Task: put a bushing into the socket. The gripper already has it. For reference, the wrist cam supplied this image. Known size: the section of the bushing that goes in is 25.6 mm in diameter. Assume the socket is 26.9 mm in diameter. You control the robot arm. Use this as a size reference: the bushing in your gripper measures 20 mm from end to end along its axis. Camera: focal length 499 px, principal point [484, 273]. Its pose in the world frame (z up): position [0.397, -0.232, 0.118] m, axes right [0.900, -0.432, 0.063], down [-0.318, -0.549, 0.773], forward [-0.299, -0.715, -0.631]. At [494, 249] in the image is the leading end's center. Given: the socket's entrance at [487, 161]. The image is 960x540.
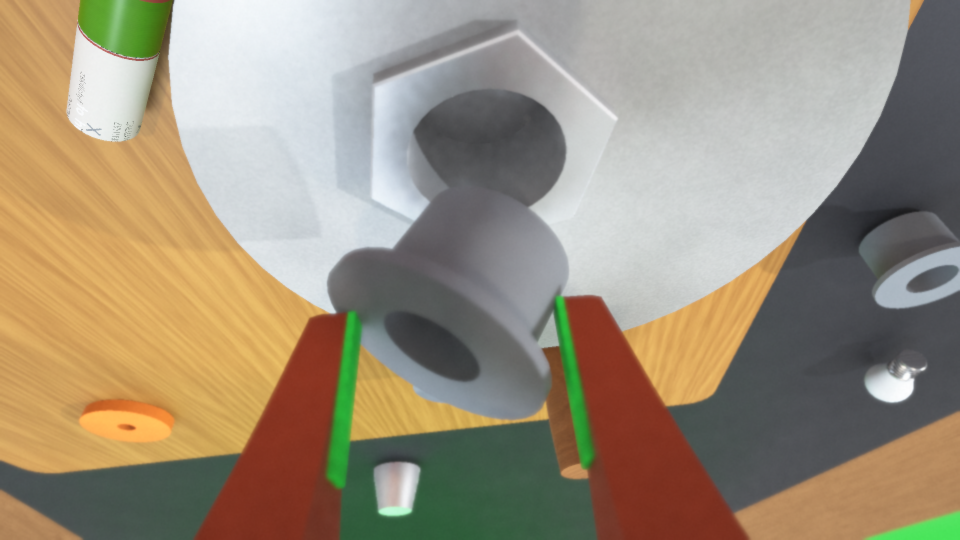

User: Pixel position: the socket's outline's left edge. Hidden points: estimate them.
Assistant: [408, 170]
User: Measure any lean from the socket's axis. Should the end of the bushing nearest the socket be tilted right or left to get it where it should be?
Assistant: left
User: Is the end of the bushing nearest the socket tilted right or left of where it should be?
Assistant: right
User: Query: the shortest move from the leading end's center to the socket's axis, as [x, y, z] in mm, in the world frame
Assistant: [2.8, 6.5, 0.0]
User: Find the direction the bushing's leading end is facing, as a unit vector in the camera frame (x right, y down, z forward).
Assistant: [0.45, -0.70, 0.55]
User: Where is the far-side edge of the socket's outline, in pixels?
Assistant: [492, 218]
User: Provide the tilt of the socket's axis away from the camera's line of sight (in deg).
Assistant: 38
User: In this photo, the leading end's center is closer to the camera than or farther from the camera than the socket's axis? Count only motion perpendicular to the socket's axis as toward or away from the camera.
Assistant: Farther
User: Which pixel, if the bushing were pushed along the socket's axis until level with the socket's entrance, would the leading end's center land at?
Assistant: [488, 193]
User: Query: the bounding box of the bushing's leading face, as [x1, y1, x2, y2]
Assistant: [426, 186, 568, 303]
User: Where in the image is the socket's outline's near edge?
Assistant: [479, 89]
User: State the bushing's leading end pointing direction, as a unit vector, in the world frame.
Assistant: [0.46, -0.20, -0.86]
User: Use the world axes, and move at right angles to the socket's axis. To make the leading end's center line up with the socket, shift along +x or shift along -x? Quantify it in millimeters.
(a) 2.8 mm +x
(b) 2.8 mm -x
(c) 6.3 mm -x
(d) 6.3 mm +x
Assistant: a
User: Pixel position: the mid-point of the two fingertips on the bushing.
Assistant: [457, 311]
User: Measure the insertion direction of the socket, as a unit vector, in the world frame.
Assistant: [0.00, 0.00, -1.00]
